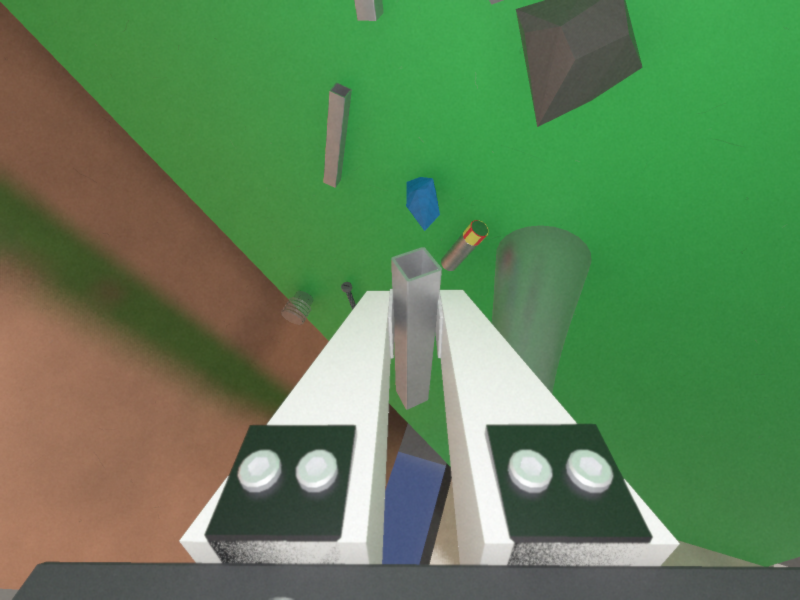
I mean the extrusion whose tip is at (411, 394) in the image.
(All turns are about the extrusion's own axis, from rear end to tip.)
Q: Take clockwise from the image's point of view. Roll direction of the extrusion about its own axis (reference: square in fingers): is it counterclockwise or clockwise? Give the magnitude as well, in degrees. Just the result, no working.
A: 26.5° counterclockwise
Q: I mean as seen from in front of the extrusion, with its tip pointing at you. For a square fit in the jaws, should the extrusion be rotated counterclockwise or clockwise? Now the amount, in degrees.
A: 26.5° counterclockwise
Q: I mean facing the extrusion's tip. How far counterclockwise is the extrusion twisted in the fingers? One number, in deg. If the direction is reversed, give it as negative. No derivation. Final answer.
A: -26.5
